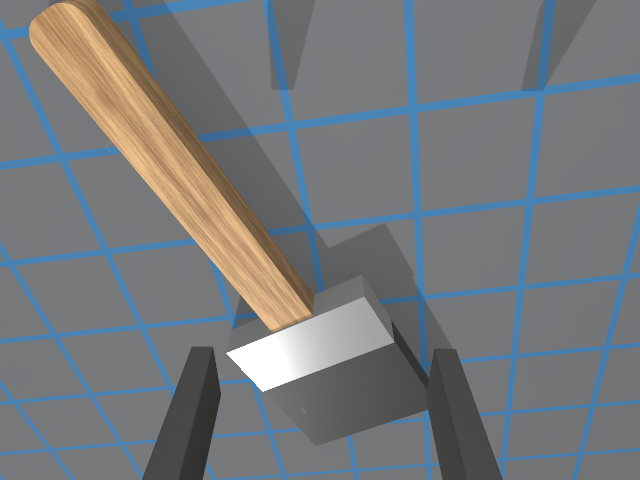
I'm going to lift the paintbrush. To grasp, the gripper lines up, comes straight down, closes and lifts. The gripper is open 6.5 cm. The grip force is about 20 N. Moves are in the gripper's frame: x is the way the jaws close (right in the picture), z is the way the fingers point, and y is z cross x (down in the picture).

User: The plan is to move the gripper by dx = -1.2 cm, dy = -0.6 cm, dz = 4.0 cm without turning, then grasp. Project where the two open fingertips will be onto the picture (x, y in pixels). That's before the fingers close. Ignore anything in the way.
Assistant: [204, 276] and [381, 277]

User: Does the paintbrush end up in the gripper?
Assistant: Yes

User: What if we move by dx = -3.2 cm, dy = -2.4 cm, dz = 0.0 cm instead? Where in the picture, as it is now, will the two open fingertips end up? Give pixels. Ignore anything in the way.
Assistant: [93, 312] and [325, 314]

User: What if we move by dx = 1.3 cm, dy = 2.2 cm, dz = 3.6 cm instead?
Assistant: [273, 340] and [439, 341]

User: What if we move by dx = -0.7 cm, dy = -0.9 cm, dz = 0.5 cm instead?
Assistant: [193, 338] and [406, 340]

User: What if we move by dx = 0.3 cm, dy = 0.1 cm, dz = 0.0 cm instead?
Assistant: [227, 375] and [438, 377]
